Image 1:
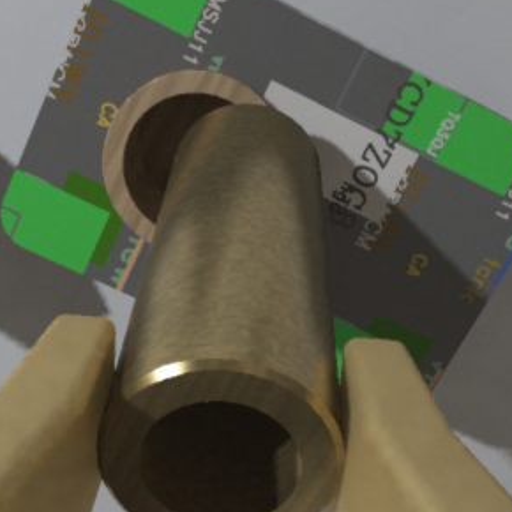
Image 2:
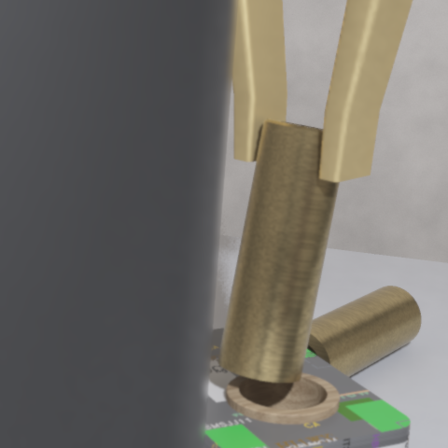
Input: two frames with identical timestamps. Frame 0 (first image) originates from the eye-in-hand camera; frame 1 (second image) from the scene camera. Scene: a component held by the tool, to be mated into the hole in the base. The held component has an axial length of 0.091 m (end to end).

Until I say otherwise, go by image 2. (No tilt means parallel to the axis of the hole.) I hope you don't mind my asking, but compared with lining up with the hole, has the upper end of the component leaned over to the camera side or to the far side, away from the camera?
Far side
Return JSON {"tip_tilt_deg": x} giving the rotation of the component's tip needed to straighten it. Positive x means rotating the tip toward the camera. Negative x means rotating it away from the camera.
{"tip_tilt_deg": -8.5}
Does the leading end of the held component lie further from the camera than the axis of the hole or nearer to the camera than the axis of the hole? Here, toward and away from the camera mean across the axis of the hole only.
further
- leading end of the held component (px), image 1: (247, 174)
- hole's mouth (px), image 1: (196, 167)
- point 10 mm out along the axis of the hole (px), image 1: (193, 177)
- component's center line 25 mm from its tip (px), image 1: (242, 227)
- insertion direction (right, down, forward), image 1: [0.01, -0.34, 0.94]
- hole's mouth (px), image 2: (283, 391)
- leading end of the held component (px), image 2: (259, 369)
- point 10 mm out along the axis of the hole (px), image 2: (284, 365)
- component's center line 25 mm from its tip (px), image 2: (272, 303)
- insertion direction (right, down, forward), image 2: [-0.06, 0.98, 0.19]
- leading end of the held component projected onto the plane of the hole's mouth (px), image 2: (258, 382)
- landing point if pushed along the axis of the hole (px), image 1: (247, 169)
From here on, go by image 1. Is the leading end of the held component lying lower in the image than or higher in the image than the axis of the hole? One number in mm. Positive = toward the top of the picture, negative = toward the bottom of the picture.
0
